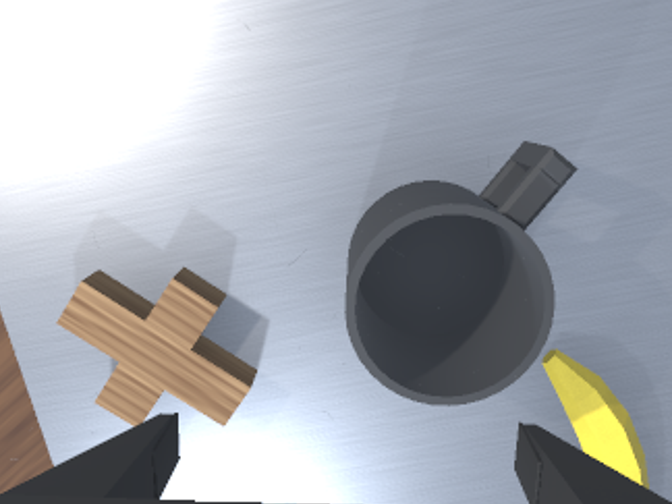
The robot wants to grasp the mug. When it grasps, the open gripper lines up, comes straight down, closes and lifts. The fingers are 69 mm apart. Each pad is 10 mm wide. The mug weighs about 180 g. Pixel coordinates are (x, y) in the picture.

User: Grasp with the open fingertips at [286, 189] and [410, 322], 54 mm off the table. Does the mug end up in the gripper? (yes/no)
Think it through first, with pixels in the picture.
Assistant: Way in: clear.
The fingers overlap it by 25 mm from their tips.
Width at the pads: 9 mm
Once gripped, the pads press on it head-on.
Weight: about 180 g
Center of mass: [445, 268], 37 mm horizontally from the middle of where it's gripped
The pads can hold that.
Answer: yes
